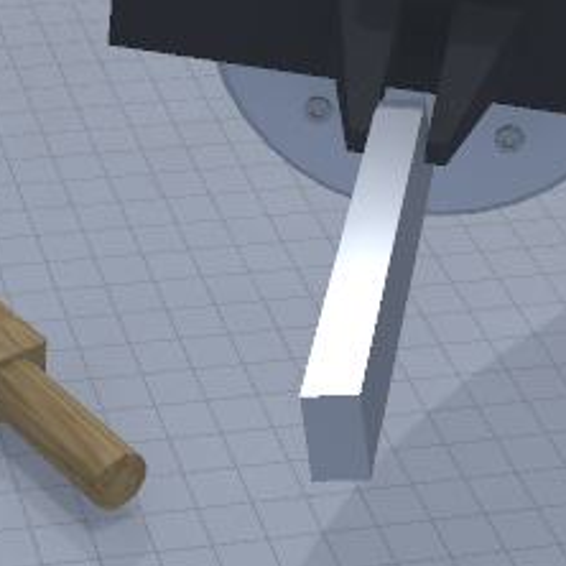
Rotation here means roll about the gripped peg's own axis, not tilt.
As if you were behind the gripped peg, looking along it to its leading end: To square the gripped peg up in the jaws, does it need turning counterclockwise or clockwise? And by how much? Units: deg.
13 degrees counterclockwise

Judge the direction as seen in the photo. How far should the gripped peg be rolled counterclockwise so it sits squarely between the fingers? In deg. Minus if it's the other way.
-13

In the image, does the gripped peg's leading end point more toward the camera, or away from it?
Toward

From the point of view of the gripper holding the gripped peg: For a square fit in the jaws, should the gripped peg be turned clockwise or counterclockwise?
Counterclockwise

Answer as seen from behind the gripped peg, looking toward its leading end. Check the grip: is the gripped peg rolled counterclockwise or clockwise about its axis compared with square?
Clockwise
